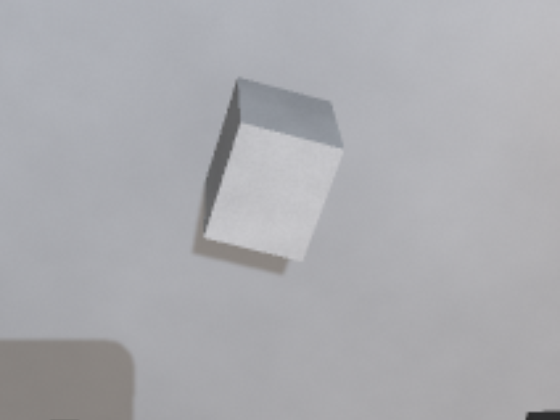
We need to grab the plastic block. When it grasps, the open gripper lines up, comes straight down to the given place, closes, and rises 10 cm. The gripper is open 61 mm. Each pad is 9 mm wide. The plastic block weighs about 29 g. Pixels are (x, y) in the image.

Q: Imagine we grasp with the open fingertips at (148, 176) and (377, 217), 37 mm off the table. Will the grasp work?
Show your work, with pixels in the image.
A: Way in: clear.
Between the pads: nothing. They close 5 mm short of it.
Answer: No
